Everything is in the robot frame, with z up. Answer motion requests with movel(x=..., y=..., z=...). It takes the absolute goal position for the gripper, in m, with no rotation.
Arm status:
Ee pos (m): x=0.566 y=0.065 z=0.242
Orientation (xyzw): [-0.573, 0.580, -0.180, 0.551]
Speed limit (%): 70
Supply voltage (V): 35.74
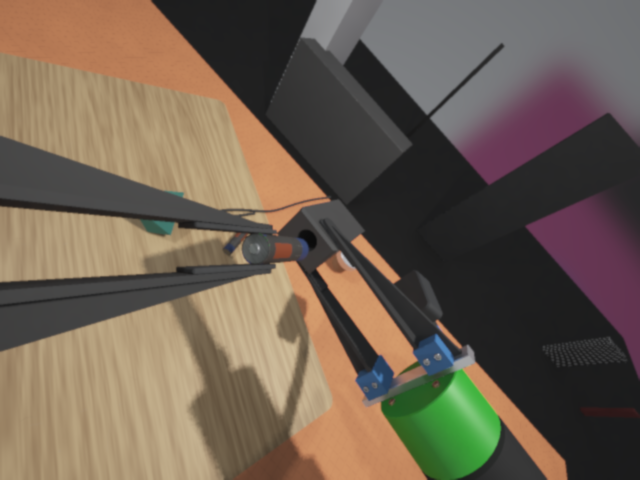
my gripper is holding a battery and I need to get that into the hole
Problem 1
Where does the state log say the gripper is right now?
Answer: x=0.566 y=0.065 z=0.242
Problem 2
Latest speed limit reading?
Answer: 70%
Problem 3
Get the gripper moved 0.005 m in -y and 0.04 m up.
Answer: movel(x=0.566, y=0.060, z=0.282)
